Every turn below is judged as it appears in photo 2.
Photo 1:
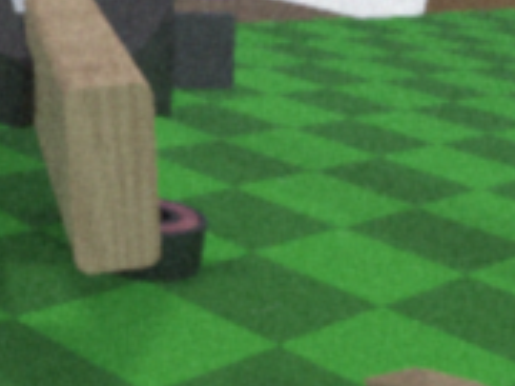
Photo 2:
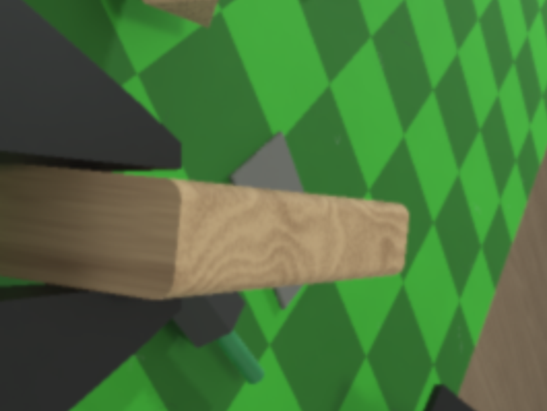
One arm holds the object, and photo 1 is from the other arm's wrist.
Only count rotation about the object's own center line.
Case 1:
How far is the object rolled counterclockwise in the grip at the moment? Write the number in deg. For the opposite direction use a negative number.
-6
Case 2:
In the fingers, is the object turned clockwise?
yes
